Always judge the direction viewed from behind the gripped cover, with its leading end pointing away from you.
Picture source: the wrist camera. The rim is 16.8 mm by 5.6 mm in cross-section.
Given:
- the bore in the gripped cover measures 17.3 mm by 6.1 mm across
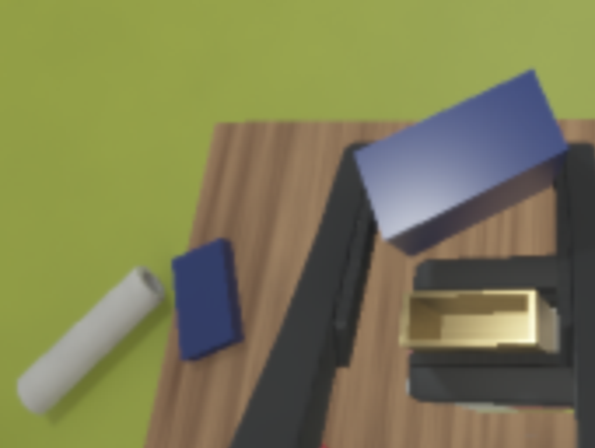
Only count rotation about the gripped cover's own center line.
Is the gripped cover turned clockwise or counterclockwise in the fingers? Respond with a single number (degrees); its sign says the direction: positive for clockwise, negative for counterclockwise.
-24
